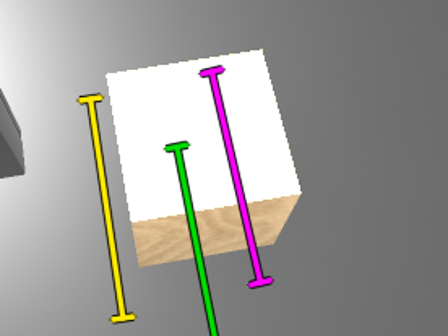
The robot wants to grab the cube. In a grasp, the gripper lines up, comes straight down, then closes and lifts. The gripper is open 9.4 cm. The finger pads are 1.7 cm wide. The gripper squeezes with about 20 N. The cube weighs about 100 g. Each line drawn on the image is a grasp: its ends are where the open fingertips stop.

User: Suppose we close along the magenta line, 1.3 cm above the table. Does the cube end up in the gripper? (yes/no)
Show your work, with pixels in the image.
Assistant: Open fingertips: [211, 71] and [260, 282]
Way in: clear.
The fingers overlap it by 4.2 cm from their tips.
Width at the pads: 5.5 cm
Once gripped, the pads press on it head-on.
Weight: about 100 g
Center of mass: [196, 165], 1.7 cm horizontally from the middle of where it's gripped
The pads can hold that.
Answer: yes
